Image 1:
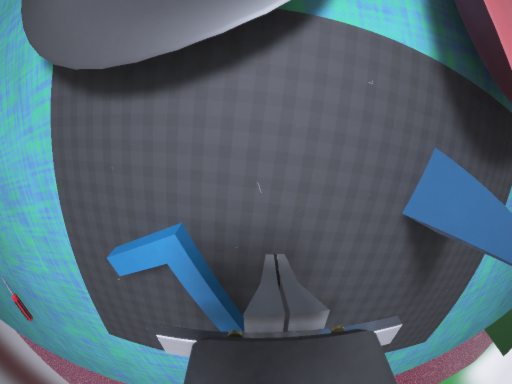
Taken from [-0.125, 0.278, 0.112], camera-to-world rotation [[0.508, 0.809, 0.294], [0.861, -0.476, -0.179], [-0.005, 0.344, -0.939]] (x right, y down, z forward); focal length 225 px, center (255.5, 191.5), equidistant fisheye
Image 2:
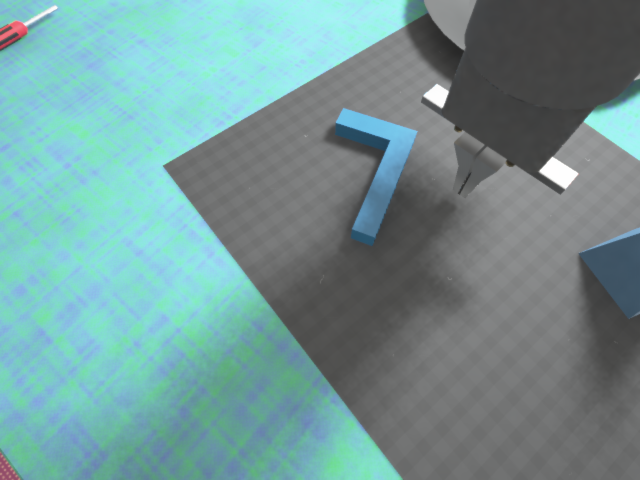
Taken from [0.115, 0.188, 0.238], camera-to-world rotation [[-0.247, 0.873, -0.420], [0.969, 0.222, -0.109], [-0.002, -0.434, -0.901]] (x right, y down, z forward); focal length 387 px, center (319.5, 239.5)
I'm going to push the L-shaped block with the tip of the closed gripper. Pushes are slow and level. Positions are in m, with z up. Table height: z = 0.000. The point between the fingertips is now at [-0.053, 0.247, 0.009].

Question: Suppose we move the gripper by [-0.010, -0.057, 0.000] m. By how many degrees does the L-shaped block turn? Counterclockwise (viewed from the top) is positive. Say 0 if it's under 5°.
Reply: 0
